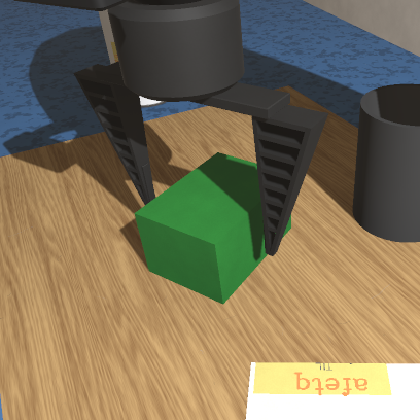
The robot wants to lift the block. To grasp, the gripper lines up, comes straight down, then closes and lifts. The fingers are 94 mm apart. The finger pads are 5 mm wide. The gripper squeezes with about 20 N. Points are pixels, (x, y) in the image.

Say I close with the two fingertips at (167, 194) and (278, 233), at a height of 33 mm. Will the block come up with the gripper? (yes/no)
yes
